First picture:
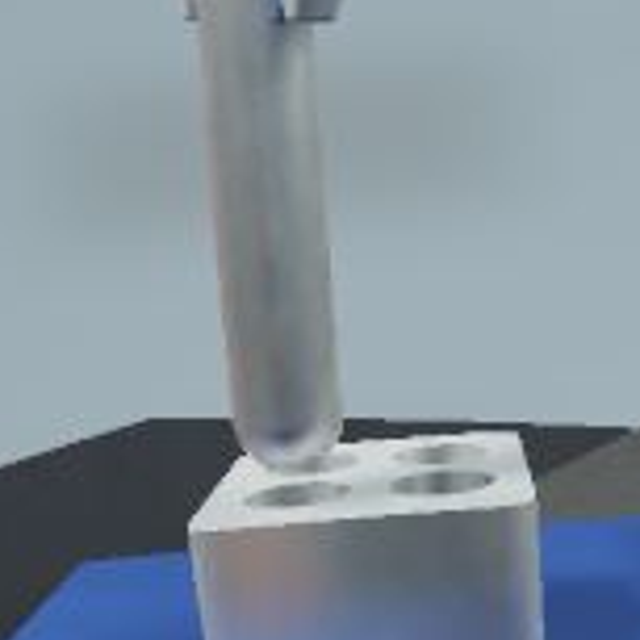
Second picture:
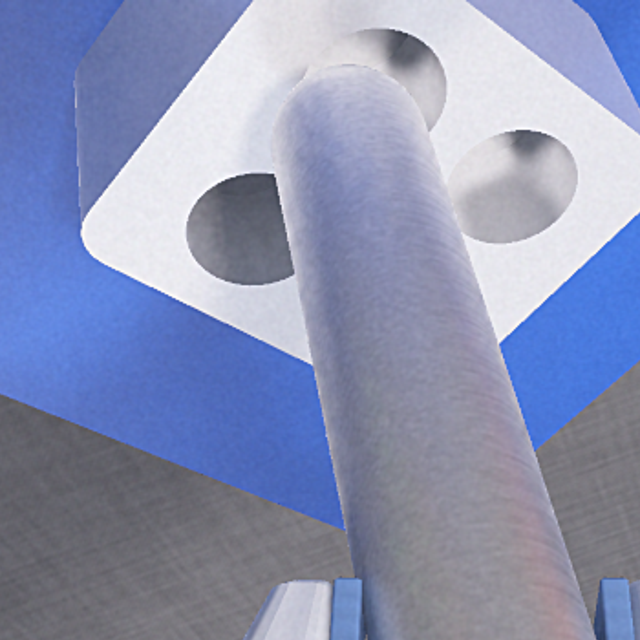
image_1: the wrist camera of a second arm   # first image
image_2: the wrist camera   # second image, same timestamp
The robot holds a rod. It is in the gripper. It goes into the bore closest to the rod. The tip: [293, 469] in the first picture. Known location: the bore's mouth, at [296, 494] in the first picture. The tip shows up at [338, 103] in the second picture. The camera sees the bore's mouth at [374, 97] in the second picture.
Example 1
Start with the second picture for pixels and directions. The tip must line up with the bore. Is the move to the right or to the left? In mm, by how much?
4.0 mm right
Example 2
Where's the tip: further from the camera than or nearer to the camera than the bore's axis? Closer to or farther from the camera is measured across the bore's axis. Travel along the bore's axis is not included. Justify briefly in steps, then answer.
The second picture: tip at [338, 103], bore at [374, 97]
The first picture: tip at [293, 469], bore at [296, 494]
Let g be the gap along the axis, d the offset away from the second picture's camera, and s the offset to the right in the second picture
s ≈ -4.0 mm
In the second picture it looks -0.4 mm out along the axis: 0.56 g + 0.83 d + 0.02 s = -0.4
In the first picture it looks 3.9 mm out along the axis: 0.98 g + 0.16 d + 0.16 s = 3.9
Solving: g = 5.3 mm, d = -3.9 mm
=> nearer
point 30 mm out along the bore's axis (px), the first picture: [276, 304]
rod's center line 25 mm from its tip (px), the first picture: [277, 305]
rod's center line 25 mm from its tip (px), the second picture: [376, 248]
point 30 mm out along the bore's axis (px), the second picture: [424, 265]
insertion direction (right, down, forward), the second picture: [-0.20, -0.75, 0.63]
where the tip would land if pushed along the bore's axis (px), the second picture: [331, 76]
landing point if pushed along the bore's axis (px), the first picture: [297, 502]
